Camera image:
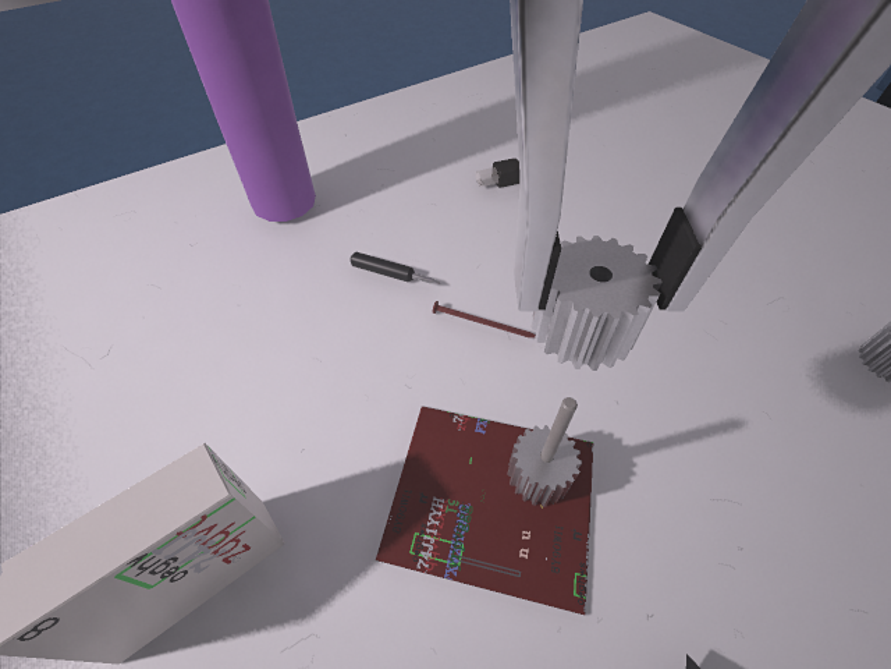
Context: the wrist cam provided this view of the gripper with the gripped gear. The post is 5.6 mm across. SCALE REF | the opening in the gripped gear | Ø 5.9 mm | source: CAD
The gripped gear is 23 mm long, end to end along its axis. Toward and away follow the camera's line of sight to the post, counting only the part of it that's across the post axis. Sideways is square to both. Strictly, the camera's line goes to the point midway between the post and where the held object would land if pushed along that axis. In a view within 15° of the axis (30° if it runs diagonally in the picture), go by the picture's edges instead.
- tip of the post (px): x=570, y=403
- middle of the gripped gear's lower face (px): x=582, y=328
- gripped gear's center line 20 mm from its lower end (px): x=598, y=280
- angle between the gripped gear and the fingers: 1°
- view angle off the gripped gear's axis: 41°
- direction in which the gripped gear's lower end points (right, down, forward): [0.02, 0.61, 0.79]
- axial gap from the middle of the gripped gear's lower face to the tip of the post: 39.5 mm
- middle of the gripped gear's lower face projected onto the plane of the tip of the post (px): x=556, y=395
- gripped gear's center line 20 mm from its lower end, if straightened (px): x=600, y=281

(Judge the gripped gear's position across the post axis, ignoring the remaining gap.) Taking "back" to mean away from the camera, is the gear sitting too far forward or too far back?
too far back

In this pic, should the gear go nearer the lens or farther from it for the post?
Nearer

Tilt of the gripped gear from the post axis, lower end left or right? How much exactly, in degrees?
right, 1°
